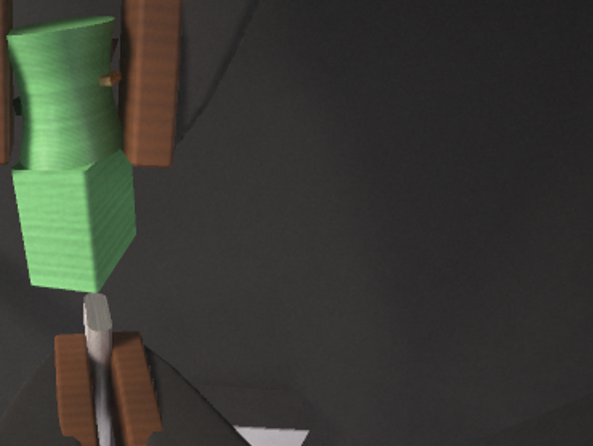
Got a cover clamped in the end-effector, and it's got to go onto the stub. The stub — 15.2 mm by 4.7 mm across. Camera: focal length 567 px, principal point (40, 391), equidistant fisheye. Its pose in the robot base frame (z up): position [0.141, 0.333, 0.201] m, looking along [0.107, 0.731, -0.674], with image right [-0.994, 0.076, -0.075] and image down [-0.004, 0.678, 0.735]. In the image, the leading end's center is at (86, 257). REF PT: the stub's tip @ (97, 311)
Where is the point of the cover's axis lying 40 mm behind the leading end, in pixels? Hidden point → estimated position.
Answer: (60, 41)
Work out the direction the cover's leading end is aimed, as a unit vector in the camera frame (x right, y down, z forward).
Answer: [0.14, 0.74, 0.66]
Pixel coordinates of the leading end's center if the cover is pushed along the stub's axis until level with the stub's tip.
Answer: (88, 314)
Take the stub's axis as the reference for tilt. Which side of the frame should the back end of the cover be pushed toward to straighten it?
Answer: Right
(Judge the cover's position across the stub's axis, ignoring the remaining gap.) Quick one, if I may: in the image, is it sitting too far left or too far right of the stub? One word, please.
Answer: left
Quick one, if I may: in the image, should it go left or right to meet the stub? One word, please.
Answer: right
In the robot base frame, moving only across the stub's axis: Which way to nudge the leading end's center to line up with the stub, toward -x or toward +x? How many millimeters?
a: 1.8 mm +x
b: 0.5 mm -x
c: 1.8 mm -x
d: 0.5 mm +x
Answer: c
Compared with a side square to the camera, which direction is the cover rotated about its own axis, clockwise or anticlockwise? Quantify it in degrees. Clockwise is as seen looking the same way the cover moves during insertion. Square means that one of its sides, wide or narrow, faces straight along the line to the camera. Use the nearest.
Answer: Clockwise, 23°
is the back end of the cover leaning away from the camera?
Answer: no
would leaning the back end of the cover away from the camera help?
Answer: yes
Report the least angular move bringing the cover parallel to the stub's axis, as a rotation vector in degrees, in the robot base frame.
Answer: [3, 1, -4]
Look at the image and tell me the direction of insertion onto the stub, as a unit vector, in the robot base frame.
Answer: [0.00, 0.99, 0.15]
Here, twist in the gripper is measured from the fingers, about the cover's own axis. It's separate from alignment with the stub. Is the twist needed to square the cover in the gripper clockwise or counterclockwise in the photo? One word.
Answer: counterclockwise
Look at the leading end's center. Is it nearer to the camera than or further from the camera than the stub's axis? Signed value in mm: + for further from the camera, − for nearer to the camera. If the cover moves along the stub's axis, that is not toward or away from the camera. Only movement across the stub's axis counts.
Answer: -1.3
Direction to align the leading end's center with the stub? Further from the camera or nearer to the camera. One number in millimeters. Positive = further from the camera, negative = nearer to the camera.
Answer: +1.3
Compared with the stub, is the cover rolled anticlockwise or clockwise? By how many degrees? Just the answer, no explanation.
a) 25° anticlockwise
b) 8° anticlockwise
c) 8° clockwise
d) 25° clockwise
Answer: d
